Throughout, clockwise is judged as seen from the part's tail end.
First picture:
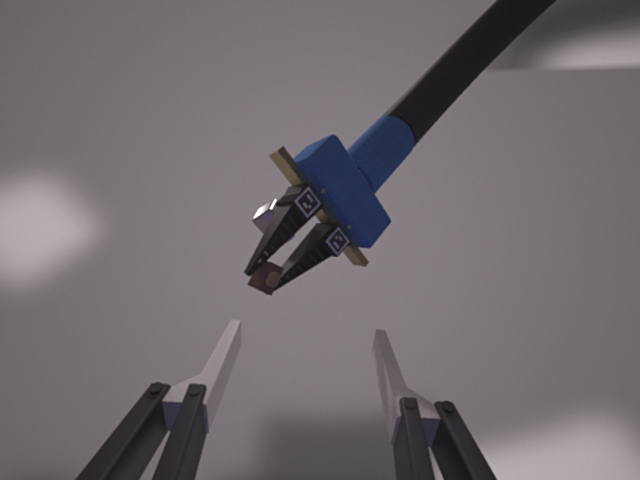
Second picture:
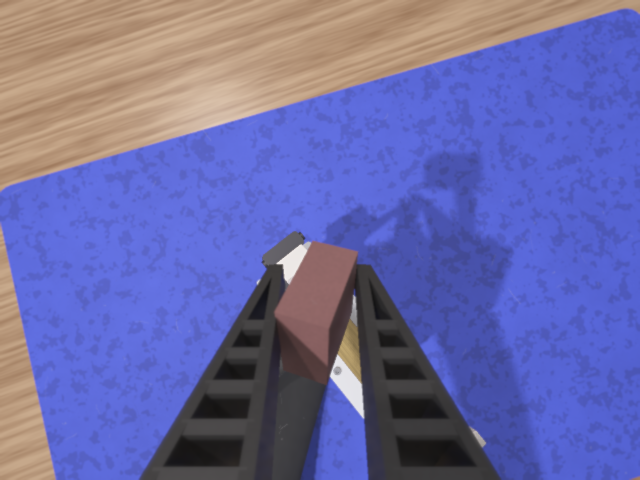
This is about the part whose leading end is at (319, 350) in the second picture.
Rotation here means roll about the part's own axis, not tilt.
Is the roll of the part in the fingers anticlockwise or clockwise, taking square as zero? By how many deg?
19° clockwise
